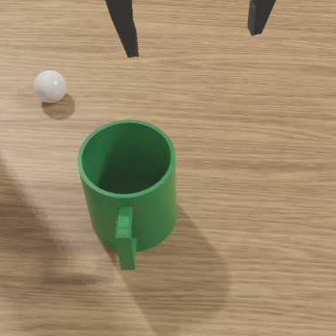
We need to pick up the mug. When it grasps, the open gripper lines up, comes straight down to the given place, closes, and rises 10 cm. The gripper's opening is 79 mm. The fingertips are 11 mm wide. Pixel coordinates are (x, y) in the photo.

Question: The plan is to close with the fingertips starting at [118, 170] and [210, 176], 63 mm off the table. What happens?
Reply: It's held firmly, and lifts cleanly.
